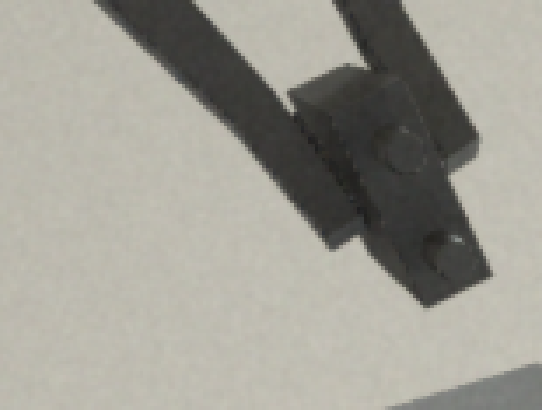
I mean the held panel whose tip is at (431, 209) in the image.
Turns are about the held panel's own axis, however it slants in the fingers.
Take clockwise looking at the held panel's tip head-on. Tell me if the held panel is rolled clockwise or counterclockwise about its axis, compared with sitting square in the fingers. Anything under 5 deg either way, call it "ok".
clockwise
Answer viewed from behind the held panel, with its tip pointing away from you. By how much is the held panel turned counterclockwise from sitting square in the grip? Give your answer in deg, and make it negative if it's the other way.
6.8
